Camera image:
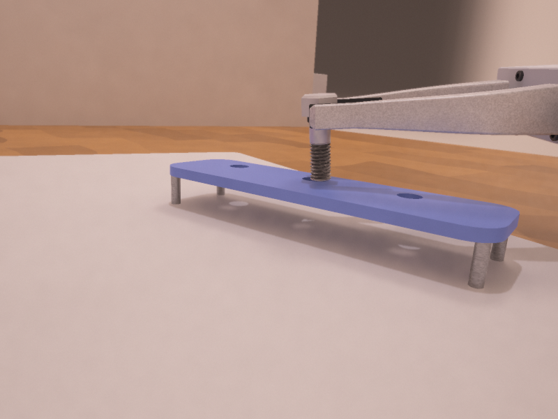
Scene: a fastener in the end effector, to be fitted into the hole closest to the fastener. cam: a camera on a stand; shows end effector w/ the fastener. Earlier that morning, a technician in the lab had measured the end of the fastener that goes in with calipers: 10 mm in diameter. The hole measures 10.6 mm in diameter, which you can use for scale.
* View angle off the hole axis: 80.0°
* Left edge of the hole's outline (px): [302, 178]

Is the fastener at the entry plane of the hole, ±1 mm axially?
Yes
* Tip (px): [320, 179]

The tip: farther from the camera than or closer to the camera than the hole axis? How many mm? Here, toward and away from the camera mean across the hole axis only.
Hard to tell from this view: probably between 5.0 mm closer and 7.0 mm farther. A closer look or another angle would help.
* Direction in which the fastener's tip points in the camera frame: [0.05, 0.95, 0.32]
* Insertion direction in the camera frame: [-0.05, 0.97, 0.25]
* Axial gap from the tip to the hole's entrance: 0.7 mm
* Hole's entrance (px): [313, 179]
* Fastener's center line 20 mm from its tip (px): [320, 136]
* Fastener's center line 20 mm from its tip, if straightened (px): [323, 136]
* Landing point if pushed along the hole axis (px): [320, 180]
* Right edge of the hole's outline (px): [324, 179]

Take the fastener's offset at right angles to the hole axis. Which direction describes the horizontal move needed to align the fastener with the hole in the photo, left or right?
Left

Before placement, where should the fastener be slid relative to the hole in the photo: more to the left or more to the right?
It should be slid more to the left.

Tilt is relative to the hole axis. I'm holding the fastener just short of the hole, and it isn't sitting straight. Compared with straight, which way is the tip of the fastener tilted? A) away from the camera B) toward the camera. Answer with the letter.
A

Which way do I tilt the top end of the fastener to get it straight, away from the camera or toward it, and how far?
Away from the camera, 4.9 degrees
